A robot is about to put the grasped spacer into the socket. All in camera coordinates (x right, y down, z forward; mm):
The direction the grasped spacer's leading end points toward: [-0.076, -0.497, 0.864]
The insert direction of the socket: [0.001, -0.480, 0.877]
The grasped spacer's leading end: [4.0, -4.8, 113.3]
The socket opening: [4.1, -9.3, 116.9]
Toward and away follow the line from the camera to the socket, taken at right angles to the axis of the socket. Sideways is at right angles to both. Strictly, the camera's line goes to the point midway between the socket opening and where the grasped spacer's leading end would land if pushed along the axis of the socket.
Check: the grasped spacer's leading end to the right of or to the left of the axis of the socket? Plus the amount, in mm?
Left, 0.3 mm
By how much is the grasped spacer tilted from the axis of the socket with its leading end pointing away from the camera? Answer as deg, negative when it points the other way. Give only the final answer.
-2
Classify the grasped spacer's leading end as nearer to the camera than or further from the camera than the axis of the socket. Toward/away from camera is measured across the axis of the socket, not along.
Further
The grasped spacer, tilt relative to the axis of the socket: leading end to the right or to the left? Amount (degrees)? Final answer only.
Left, 4 degrees
